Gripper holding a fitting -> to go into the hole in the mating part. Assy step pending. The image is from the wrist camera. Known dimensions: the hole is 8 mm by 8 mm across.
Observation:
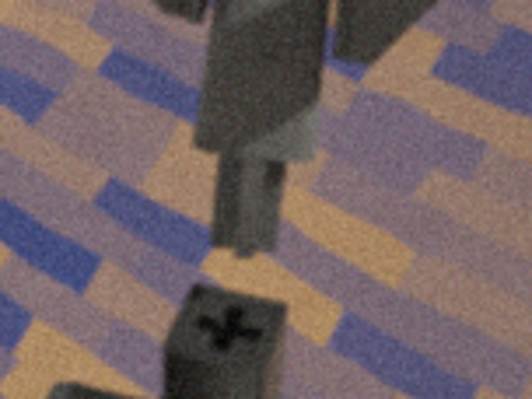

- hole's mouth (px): (226, 325)
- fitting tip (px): (241, 246)
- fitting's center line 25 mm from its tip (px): (267, 36)
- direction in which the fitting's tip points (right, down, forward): [-0.09, 0.96, 0.26]
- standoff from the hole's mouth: 8.0 mm

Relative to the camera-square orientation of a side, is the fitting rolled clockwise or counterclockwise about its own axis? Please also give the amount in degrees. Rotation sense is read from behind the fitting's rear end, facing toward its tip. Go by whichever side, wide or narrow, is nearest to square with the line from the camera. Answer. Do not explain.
counterclockwise, 5.7°

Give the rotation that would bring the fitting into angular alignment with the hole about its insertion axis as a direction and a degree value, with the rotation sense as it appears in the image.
clockwise 17.8 deg

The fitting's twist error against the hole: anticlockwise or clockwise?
The twist error is anticlockwise.

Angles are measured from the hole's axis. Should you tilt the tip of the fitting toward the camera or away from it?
away

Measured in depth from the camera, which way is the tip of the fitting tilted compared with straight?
Toward the camera

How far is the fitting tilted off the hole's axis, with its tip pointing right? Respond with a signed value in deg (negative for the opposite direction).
-4.7

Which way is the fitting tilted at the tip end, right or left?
Left

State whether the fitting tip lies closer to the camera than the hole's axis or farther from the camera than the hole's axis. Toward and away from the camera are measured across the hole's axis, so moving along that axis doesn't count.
farther

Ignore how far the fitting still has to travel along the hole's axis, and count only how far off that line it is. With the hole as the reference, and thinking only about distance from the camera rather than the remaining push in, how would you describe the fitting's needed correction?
Closer to the camera
